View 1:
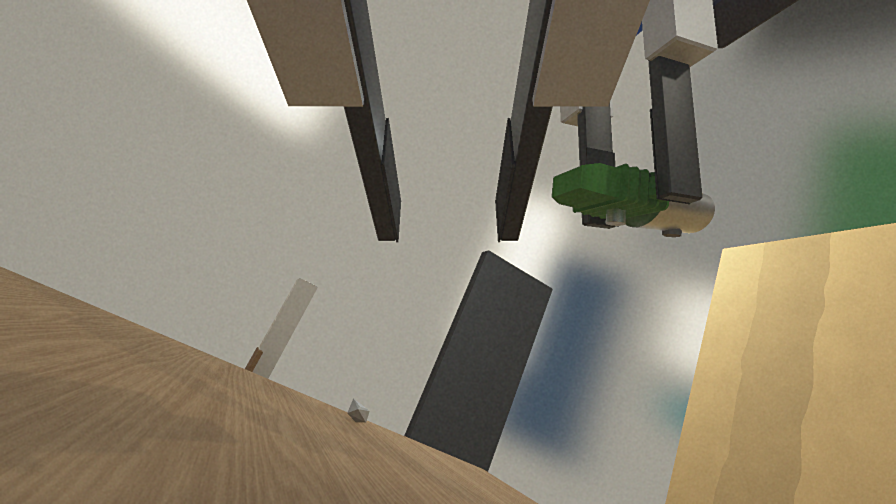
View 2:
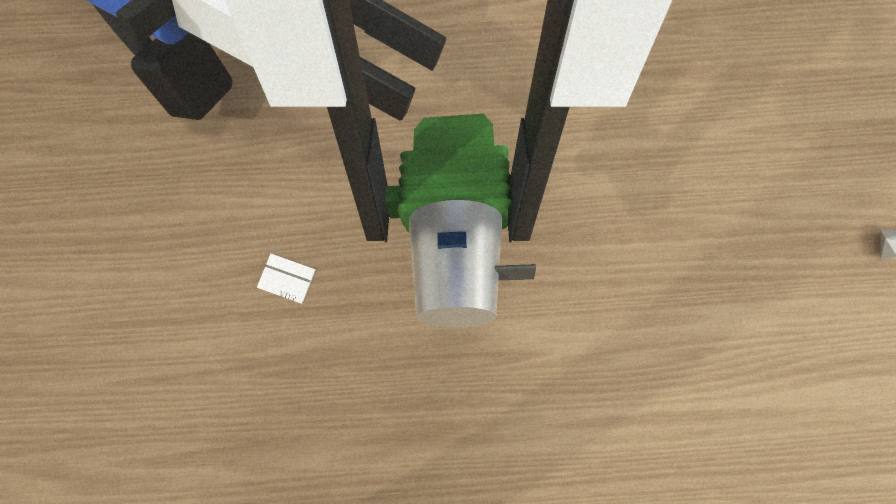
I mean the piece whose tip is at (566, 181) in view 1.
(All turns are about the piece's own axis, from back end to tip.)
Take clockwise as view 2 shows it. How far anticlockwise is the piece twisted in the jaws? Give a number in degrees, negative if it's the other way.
+6

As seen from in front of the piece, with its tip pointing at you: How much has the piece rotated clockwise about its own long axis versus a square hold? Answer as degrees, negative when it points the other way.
+6

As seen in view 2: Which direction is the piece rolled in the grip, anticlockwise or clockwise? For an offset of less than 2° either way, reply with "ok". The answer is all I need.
Anticlockwise

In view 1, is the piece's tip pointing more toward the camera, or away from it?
Toward

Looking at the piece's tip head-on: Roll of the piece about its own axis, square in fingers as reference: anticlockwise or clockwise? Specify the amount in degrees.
Clockwise, 6°
